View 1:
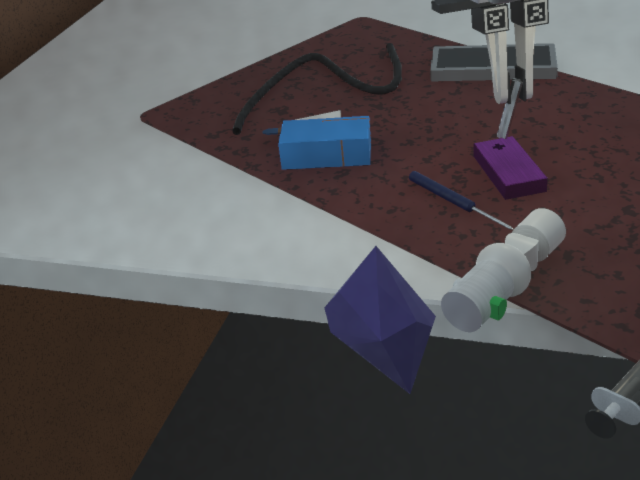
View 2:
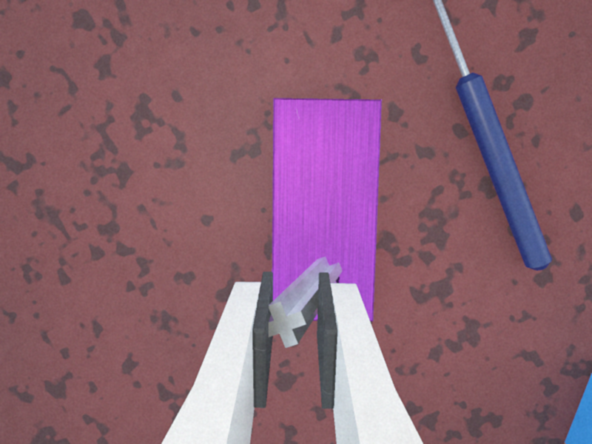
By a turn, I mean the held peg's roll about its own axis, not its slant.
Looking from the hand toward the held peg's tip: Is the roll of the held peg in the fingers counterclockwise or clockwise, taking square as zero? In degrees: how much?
24° counterclockwise
